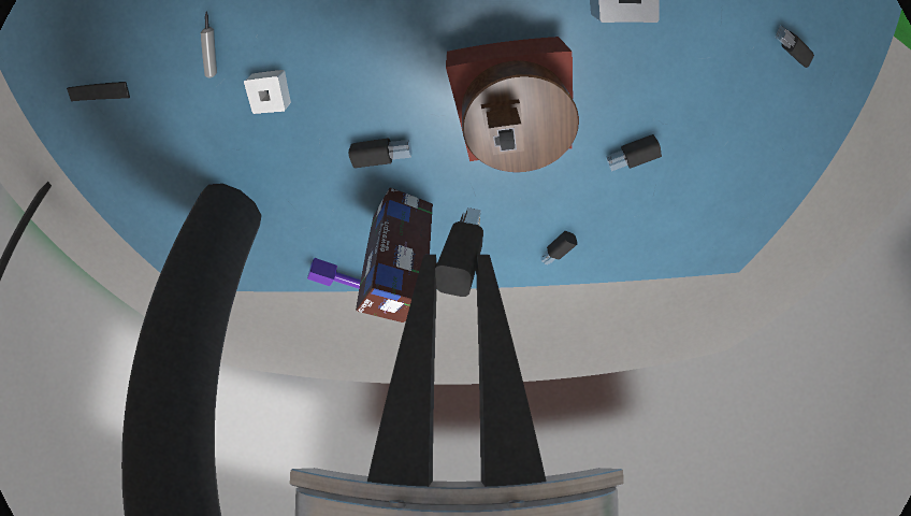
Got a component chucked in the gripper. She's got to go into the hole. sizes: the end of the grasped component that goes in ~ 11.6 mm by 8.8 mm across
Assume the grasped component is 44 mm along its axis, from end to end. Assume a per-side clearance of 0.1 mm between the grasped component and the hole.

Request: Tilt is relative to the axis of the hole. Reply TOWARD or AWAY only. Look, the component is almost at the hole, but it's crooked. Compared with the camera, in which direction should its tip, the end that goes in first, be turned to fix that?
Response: TOWARD
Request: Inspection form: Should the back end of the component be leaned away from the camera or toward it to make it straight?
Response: The back end should be leaned 14° away from the camera.
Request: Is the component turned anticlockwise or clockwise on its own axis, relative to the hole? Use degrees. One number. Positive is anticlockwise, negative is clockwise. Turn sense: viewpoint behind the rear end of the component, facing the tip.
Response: -12
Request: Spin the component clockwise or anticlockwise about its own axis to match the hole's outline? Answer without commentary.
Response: Anticlockwise
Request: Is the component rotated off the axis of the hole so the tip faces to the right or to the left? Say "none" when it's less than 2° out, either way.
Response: Right
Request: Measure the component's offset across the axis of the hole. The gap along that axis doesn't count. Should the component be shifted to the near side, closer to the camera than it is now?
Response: Yes
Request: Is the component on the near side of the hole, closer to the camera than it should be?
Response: No
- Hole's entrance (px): [507, 139]
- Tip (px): [473, 217]
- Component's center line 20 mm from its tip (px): [465, 243]
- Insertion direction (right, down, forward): [0.00, -0.83, 0.56]
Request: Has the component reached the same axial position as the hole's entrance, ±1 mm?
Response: No
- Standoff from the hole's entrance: 19 mm
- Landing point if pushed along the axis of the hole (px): [472, 192]
